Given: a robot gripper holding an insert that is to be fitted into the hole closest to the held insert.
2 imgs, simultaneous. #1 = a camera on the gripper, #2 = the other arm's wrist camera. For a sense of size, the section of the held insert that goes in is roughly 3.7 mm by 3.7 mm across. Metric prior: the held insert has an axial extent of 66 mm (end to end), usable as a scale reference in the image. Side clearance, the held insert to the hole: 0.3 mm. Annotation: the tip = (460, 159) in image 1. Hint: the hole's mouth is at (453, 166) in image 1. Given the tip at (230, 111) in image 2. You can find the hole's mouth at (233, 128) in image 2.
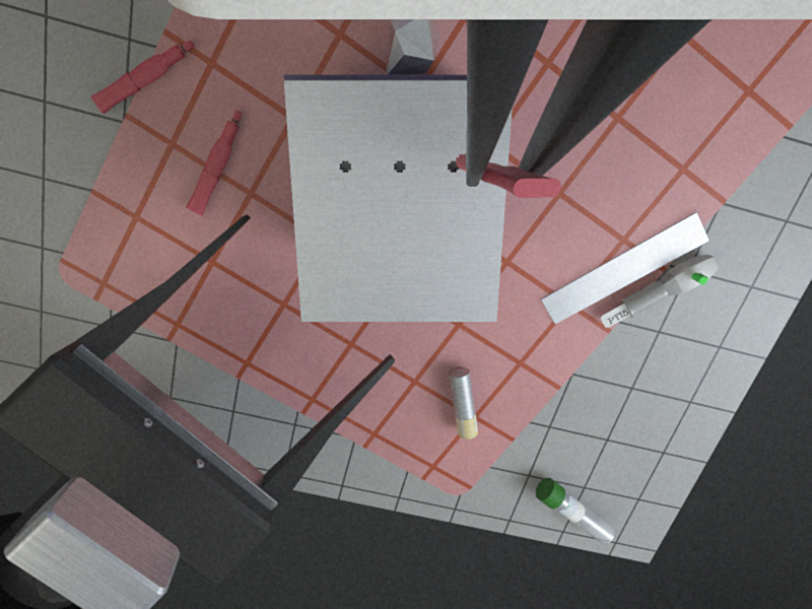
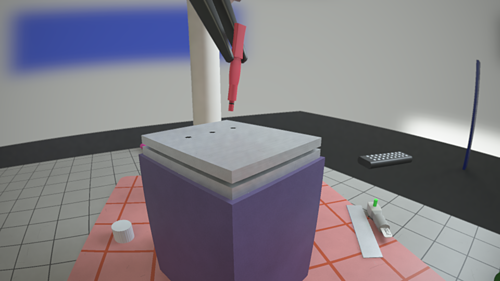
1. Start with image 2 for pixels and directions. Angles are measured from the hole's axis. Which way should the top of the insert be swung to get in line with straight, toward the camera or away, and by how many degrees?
Toward the camera, 6°
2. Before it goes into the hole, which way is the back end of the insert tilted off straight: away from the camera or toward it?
The back end is tilted 6° away from the camera.
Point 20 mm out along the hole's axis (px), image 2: (233, 101)
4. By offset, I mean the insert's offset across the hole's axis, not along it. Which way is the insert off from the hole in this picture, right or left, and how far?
Left, 2 mm
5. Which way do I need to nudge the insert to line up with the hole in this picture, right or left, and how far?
Right, 2 mm
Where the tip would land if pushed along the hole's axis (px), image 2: (230, 127)
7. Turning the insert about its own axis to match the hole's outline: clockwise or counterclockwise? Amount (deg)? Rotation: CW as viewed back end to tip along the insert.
0°
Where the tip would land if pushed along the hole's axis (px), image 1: (457, 156)
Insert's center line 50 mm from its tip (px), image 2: (237, 45)
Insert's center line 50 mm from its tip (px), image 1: (511, 178)
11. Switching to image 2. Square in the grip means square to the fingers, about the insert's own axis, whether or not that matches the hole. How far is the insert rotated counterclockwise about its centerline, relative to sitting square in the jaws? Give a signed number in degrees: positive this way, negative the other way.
0
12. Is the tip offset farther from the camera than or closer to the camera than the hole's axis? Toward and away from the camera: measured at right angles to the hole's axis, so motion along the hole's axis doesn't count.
Farther
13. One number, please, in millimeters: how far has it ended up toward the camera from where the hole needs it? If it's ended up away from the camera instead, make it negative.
-3 mm
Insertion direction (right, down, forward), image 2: [-0.01, 0.97, 0.25]
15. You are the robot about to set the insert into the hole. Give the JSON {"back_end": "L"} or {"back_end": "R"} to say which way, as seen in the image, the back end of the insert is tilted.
{"back_end": "R"}
